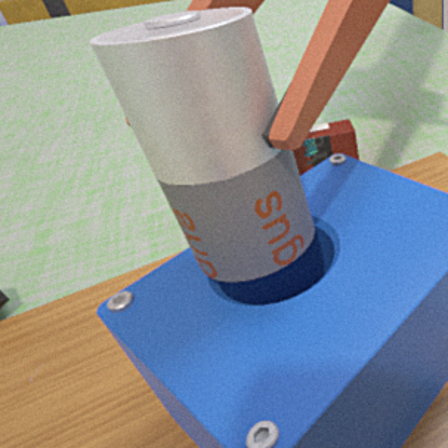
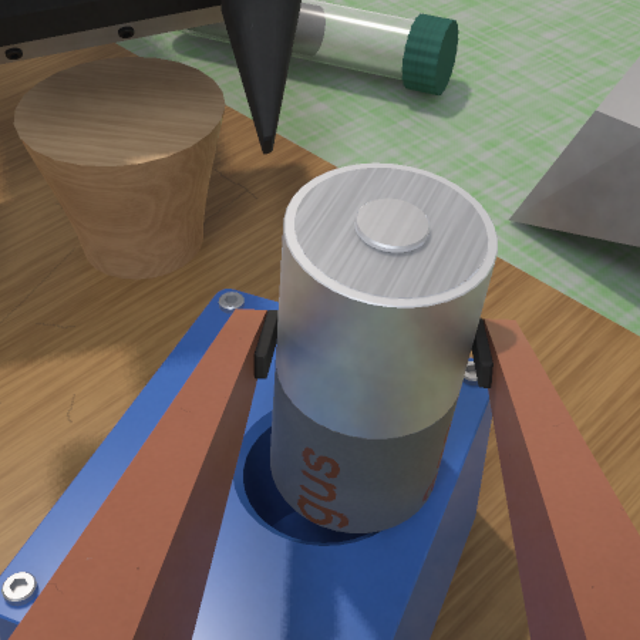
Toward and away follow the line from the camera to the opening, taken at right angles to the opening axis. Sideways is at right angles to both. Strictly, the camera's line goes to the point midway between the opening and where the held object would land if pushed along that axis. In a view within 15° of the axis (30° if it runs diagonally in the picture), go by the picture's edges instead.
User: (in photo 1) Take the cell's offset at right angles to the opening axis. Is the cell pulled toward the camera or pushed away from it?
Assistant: pushed

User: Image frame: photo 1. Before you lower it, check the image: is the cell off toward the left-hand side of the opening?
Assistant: Yes

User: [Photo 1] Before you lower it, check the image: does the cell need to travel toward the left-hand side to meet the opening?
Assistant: No

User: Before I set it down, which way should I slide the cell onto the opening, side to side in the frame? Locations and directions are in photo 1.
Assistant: Right

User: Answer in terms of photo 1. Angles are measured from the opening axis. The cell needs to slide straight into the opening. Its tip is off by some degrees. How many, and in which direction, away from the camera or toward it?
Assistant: 5.4 degrees, toward the camera.
